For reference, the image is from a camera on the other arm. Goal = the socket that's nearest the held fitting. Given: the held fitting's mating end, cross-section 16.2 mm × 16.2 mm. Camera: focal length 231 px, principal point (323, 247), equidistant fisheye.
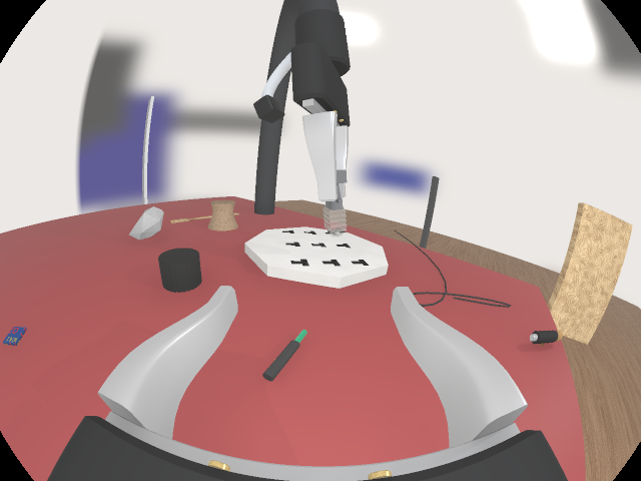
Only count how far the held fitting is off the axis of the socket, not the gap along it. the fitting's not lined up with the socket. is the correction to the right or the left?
to the left
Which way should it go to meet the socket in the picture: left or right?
Left
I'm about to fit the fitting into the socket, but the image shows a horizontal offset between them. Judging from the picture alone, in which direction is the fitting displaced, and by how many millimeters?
Right, 2 mm.
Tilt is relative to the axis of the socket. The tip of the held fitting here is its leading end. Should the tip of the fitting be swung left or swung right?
It should be swung left.
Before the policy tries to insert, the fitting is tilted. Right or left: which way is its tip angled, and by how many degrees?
Right, 9.9 degrees
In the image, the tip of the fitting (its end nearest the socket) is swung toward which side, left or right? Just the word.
right
